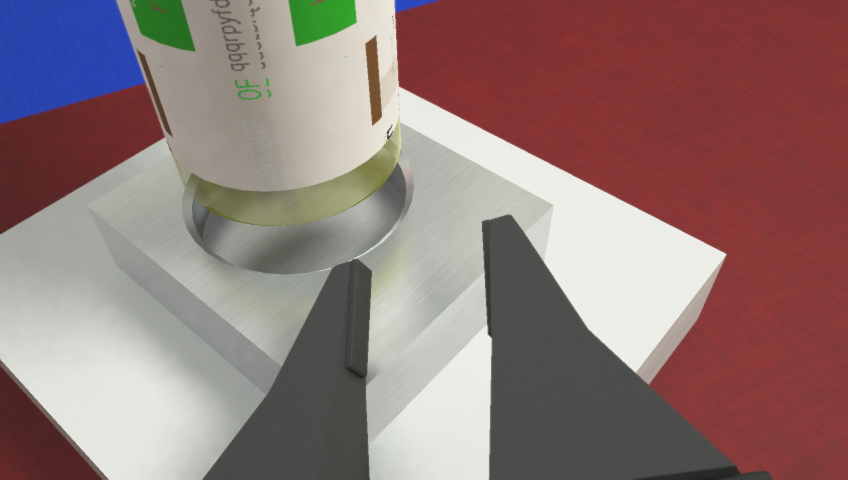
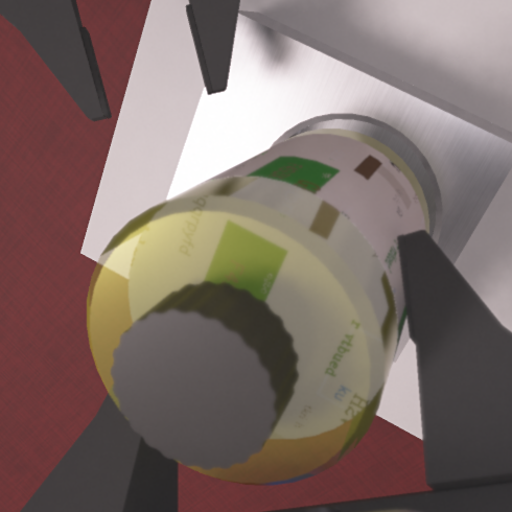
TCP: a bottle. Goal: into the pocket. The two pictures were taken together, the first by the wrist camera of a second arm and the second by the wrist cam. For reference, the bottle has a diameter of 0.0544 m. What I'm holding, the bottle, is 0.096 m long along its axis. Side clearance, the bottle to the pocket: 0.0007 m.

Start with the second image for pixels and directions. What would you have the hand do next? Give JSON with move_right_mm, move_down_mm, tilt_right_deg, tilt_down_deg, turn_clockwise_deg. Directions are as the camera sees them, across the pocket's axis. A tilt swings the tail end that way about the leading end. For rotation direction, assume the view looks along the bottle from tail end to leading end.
{"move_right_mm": -0.2, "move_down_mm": 0.1, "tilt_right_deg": 0, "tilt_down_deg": 0, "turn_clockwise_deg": 0}
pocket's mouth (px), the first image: [299, 187]
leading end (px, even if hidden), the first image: [291, 152]
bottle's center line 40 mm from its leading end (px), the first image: [262, 4]
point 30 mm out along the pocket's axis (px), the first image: [280, 91]
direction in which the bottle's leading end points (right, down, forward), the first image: [0.01, 0.67, 0.74]
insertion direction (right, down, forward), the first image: [0.01, 0.68, 0.74]
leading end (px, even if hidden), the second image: [333, 223]
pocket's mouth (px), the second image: [341, 213]
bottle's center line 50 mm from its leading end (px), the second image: [281, 285]
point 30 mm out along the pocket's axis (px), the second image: [317, 242]
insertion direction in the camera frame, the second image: [0.30, -0.34, 0.89]
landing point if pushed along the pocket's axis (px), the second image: [342, 213]
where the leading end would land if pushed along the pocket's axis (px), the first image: [298, 187]
